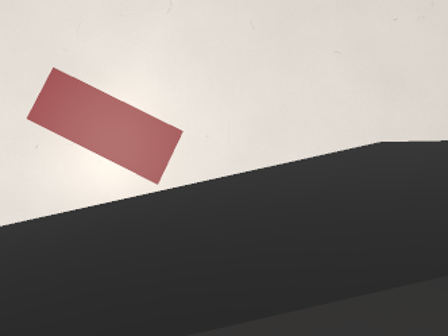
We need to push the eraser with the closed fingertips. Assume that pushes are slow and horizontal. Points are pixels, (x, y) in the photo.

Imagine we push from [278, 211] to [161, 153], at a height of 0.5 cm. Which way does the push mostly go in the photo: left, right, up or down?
left

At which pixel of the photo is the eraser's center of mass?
[105, 125]

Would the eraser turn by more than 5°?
No.
